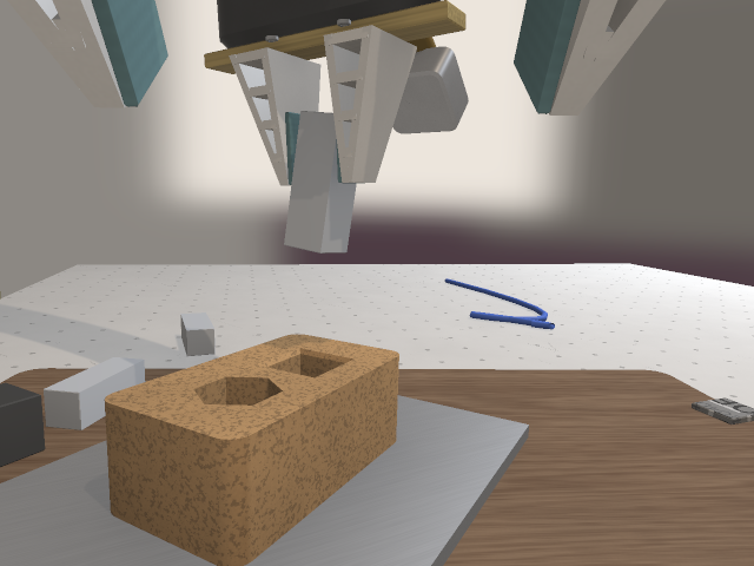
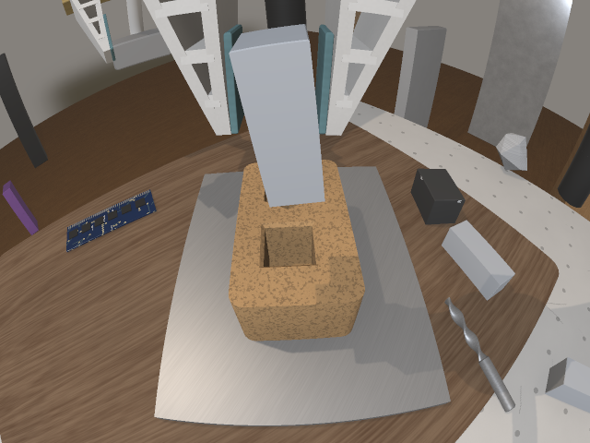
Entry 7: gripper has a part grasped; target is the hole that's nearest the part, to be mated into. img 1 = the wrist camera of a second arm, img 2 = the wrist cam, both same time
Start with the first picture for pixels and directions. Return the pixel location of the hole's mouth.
(306, 361)
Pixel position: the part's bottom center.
(315, 249)
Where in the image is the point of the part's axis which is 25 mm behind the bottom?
(323, 189)
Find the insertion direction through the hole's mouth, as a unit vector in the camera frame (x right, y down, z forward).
[-0.03, 0.99, 0.16]
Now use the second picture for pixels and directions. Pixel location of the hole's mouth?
(289, 242)
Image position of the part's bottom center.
(296, 186)
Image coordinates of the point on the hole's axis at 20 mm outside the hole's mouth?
(287, 213)
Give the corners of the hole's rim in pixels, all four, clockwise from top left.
(264, 225), (312, 223), (316, 262), (263, 264)
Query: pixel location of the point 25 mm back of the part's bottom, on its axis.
(286, 126)
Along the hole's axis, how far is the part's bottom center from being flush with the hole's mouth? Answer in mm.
45.1 mm
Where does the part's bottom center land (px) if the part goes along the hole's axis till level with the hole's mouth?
(298, 261)
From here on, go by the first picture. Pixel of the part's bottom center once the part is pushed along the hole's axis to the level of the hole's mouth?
(314, 353)
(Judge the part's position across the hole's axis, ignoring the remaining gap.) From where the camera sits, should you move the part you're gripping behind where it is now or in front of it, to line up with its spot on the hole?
In front
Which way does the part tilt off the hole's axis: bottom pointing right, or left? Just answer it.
left
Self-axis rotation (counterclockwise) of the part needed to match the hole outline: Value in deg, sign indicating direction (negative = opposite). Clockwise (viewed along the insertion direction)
1
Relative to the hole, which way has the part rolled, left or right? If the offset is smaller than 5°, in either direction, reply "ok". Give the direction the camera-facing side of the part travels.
ok
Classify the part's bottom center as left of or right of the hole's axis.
right
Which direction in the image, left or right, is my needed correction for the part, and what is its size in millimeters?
Left, 3.4 mm
